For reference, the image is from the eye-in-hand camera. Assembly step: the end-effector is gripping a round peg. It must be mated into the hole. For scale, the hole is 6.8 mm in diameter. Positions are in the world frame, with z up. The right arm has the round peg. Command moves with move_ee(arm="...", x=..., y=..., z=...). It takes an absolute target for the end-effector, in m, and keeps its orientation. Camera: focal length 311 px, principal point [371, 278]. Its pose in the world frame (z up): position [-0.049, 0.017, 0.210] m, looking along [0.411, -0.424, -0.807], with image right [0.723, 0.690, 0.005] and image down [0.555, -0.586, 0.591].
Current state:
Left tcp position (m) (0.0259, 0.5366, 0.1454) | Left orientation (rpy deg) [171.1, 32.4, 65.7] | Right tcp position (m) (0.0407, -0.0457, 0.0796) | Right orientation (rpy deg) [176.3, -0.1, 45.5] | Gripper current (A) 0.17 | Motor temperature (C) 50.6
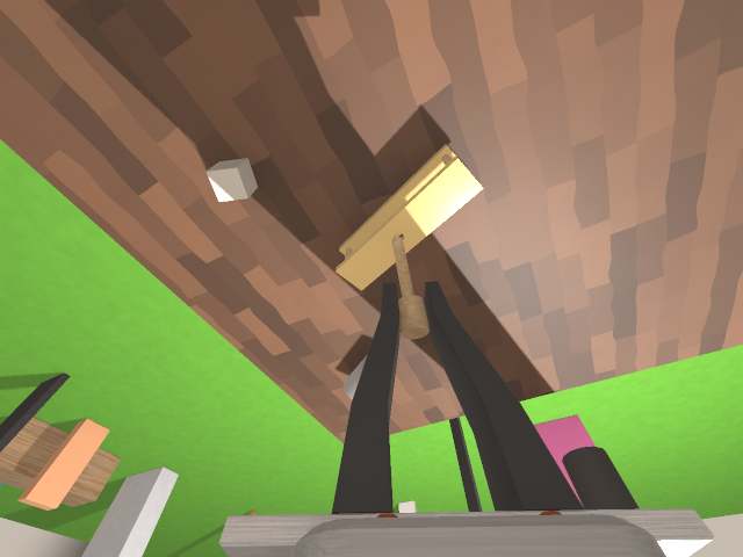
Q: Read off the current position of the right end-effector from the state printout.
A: (0.0407, -0.0457, 0.0796)

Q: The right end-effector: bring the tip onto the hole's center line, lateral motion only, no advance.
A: move_ee(arm="right", x=0.0437, y=-0.0464, z=0.0796)

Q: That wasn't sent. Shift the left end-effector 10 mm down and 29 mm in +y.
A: move_ee(arm="left", x=0.0259, y=0.5656, z=0.1354)
